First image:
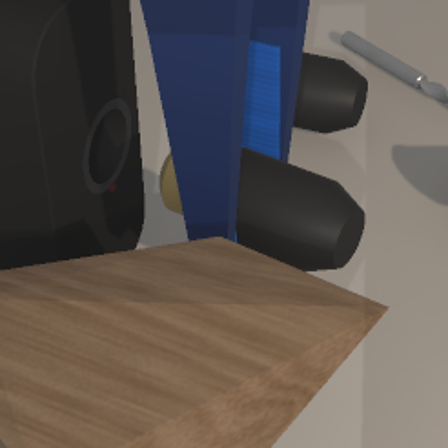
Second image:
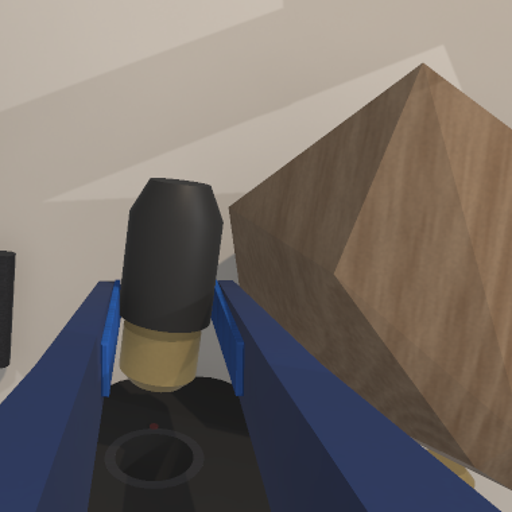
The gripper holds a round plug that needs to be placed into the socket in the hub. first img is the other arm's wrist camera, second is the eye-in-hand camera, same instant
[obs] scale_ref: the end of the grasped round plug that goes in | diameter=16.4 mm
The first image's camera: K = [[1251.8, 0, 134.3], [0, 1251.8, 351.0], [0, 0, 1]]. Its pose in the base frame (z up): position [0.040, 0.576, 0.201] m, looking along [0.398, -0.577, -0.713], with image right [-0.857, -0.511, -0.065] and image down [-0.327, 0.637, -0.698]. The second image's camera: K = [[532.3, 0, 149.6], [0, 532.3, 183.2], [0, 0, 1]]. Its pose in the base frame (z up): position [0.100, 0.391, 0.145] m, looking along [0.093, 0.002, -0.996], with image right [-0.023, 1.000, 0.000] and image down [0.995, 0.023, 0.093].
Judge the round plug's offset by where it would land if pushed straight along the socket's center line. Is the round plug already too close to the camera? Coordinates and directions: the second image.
No

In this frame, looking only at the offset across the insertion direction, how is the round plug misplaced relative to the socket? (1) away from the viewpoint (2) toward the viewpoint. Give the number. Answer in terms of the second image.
1

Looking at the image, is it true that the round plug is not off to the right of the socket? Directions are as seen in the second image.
No

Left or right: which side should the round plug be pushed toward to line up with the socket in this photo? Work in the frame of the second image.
left
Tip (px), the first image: (174, 170)
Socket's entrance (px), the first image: (107, 146)
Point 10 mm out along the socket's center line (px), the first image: (148, 157)
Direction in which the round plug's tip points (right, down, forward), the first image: [-0.81, -0.39, 0.45]
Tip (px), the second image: (156, 379)
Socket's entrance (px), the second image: (154, 455)
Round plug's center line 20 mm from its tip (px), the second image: (167, 287)
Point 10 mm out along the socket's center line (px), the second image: (153, 411)
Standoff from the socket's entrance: 16.6 mm
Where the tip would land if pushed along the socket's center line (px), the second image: (157, 453)
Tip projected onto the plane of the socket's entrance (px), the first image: (106, 151)

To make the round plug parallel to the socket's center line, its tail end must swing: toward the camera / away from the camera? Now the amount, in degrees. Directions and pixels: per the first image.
6° away

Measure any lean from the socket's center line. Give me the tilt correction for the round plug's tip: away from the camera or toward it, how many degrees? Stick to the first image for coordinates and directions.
Toward the camera, 6°

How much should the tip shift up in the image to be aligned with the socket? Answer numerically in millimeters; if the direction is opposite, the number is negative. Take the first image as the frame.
1.1
